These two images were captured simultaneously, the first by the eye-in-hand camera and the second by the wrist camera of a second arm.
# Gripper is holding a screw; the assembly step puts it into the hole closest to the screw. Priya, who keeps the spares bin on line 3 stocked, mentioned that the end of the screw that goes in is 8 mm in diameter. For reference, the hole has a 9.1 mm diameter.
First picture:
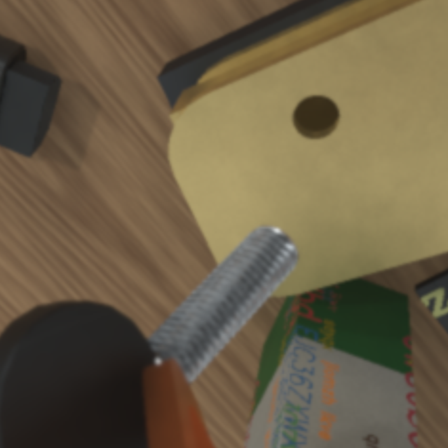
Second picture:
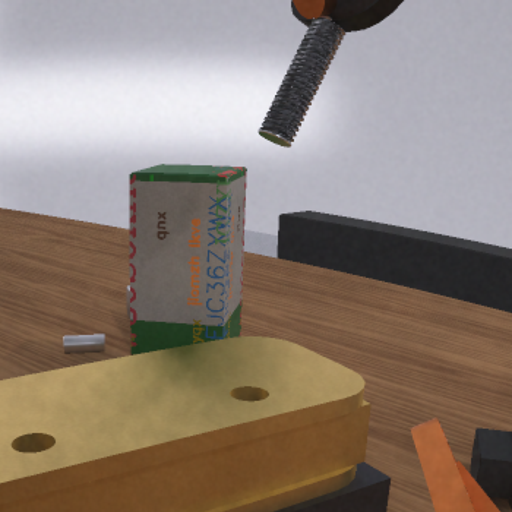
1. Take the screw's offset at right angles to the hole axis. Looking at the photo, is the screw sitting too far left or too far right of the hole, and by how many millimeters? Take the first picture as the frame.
Too far left, 2.8 mm
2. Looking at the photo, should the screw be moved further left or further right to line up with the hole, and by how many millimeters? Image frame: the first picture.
Further right, 2.8 mm
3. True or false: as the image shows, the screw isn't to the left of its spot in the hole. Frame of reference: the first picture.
False
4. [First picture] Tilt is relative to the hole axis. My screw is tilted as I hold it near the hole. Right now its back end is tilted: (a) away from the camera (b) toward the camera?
a
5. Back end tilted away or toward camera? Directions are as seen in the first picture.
away
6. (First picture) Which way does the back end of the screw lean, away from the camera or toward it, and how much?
Away from the camera, 12.4 degrees.
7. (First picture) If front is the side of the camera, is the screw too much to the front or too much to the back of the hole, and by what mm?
Too much to the front, 2.2 mm.
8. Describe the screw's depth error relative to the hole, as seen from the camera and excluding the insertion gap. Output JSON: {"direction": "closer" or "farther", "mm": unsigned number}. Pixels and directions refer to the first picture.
{"direction": "closer", "mm": 2.2}
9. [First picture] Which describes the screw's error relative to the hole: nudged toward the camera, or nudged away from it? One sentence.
It's nudged toward the camera.
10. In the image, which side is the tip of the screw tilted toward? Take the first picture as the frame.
Right
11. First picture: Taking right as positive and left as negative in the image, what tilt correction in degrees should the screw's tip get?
-22.9°
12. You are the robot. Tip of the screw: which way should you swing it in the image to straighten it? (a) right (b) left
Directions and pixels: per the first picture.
b
